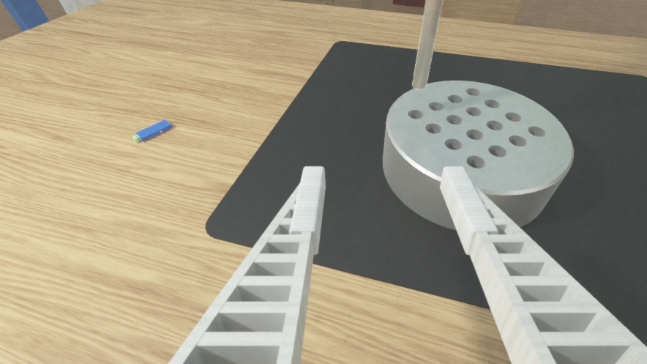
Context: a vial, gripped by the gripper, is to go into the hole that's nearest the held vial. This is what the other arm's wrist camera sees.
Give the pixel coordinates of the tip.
[419, 86]

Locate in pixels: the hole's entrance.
[415, 114]

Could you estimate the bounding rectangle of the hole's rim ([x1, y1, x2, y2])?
[407, 109, 423, 118]

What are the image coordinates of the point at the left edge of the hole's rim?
[407, 113]

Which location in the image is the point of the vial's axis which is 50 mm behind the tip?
[430, 23]

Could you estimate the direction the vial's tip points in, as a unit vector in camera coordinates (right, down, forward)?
[-0.01, 0.71, 0.70]

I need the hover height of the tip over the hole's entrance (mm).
27.3 mm

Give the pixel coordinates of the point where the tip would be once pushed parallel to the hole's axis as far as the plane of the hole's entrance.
[414, 114]
